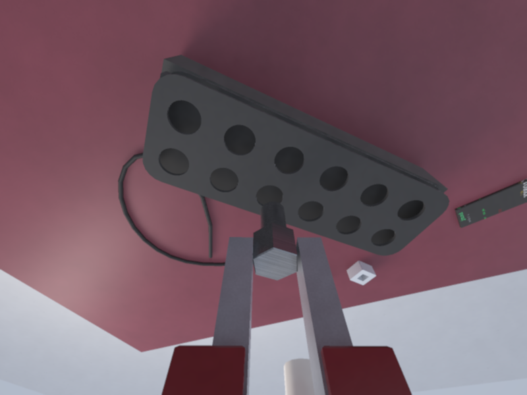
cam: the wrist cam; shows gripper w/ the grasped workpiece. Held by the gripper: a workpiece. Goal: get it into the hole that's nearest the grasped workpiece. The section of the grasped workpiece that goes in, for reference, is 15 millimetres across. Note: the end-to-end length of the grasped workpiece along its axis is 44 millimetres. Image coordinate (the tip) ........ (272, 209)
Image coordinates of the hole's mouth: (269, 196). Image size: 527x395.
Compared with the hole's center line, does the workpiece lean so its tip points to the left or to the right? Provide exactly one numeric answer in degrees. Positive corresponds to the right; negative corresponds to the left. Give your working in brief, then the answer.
Tip at (272, 209)
30 mm back along its center line: (274, 244)
If it were straight, that would be at (274, 244)
The difference has a component of 0.1 px to the left
At about 1.89 px/mm, that's 0.1 / 1.89 = 0.1 mm
Its rear end leans asin(0.1 / 30) = 0° that way
=> 0

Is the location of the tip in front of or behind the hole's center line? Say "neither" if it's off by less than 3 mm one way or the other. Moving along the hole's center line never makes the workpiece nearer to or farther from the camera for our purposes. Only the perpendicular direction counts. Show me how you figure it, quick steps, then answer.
Tip at (272, 209), hole at (269, 196)
Gap along the axis ≈ 13.4 mm
Pushed straight in, it lands at (271, 197)
Its miss has a component of 0.6 px away from the viewer
Scale that way ≈ 1.21 px/mm
Offset = 0.6 / 1.21 = 0.5 mm
=> neither

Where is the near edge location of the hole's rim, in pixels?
(268, 185)

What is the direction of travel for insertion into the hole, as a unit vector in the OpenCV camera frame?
[0.00, -0.58, 0.81]

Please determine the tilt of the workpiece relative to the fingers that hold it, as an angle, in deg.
0 degrees

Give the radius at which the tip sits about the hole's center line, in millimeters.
1.5 mm
